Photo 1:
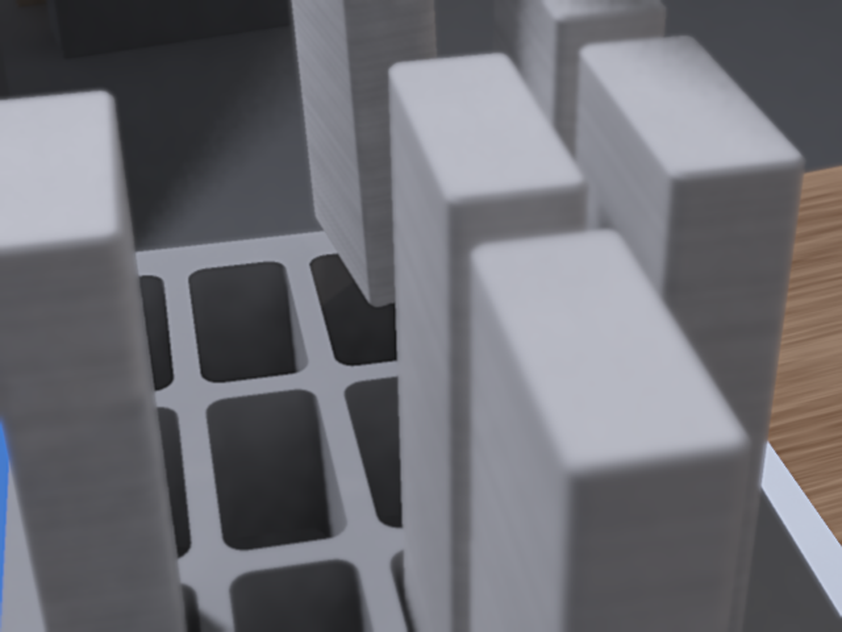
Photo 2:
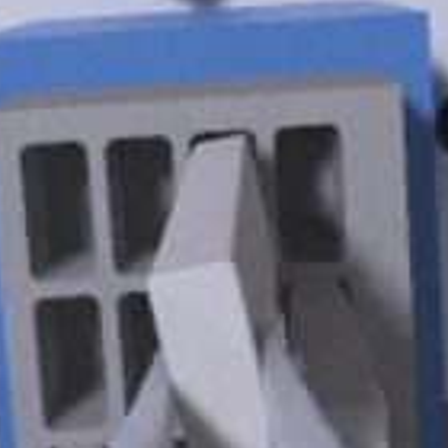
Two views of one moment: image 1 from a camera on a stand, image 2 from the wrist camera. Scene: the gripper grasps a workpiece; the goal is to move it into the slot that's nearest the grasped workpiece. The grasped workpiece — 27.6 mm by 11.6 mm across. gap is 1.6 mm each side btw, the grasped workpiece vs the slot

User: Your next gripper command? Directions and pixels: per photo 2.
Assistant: Tilt the workpiece's back end 2 degrees right, pivoting on its tip. Turn it 9 degrees clockwise, as seen from its back end. Move the workpiece 2 mm left and 1 mm down in the image. Then slide it straight in.

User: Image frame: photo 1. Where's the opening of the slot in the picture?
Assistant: (371, 303)

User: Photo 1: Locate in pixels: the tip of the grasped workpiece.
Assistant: (379, 251)

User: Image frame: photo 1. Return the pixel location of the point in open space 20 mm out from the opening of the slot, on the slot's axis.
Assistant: (366, 181)

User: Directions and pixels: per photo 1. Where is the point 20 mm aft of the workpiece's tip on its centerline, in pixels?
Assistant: (369, 127)

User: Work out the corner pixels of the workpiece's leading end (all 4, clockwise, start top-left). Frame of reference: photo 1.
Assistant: (316, 216), (384, 200), (447, 289), (374, 307)

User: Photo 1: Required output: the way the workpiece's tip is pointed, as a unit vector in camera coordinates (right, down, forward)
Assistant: [0.05, 0.82, 0.57]

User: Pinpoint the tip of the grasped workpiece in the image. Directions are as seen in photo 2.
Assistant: (234, 201)

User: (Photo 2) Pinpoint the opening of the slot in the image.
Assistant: (226, 200)

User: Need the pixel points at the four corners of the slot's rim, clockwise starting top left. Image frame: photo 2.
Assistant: (187, 132), (256, 128), (265, 266), (197, 271)

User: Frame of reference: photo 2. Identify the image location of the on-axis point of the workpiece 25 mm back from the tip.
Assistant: (230, 235)

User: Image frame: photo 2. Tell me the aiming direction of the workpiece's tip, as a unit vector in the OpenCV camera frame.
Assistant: [0.02, -0.13, 0.99]

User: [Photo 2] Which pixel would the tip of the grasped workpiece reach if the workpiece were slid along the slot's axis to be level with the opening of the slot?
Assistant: (234, 193)

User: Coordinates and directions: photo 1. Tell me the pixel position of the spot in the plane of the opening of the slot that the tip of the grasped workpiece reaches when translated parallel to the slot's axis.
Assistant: (381, 297)

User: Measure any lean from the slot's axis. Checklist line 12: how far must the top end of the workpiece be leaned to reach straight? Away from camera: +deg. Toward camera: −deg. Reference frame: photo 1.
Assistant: 2°

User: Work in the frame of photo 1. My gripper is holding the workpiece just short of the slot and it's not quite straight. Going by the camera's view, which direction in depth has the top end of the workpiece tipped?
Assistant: Toward the camera

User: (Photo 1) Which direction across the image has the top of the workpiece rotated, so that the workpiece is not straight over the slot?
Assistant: Left

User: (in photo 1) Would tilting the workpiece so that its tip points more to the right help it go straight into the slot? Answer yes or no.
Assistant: no
